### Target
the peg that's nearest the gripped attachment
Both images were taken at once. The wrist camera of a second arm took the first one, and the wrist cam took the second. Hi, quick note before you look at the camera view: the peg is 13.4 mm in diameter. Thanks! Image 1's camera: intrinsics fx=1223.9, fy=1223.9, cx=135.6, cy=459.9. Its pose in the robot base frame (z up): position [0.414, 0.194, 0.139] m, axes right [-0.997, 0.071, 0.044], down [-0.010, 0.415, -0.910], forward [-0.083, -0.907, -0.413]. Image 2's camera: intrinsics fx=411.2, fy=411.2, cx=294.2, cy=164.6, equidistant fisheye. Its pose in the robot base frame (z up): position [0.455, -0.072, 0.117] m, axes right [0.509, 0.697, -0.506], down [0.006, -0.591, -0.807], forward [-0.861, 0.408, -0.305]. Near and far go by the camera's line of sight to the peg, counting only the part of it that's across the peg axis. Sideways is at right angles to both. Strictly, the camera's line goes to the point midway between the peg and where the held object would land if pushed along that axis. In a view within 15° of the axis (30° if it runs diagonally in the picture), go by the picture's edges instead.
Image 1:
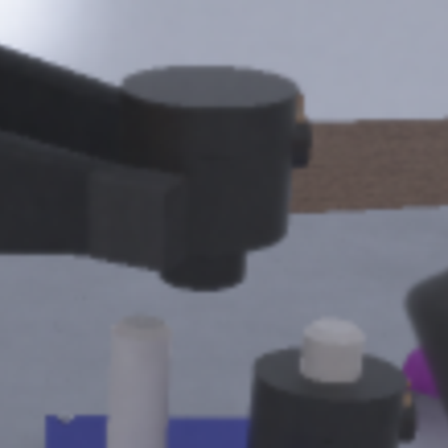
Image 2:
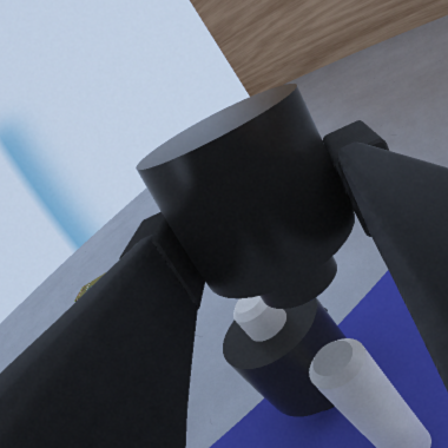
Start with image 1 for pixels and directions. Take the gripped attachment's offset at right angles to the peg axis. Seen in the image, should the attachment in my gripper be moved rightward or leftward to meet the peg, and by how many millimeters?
Leftward, 12 mm

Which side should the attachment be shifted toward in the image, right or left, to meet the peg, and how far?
Left, 12 mm

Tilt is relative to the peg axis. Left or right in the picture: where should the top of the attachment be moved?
Right

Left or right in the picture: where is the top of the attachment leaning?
Left

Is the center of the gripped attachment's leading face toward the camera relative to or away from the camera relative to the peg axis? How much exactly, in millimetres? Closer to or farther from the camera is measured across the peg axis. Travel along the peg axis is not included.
Toward, 6 mm

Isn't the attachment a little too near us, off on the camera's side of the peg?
Yes

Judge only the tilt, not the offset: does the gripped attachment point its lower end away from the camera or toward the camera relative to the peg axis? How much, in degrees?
Away, 6 degrees

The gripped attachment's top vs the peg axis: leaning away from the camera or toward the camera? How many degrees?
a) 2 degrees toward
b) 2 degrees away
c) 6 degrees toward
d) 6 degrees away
c
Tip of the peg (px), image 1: (142, 321)
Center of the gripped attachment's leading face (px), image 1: (201, 275)
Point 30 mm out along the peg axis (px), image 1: (149, 182)
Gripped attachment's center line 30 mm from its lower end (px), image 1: (207, 130)
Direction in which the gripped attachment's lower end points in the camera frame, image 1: [-0.01, 0.86, 0.50]
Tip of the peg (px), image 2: (332, 357)
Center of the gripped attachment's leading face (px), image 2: (299, 280)
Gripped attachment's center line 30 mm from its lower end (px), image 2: (235, 162)
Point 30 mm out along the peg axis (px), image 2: (252, 256)
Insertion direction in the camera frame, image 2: [0.51, 0.81, 0.30]
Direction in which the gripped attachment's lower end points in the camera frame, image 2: [0.42, 0.86, 0.30]
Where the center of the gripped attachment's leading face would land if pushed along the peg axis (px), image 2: (326, 317)
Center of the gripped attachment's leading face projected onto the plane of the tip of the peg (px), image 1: (197, 333)
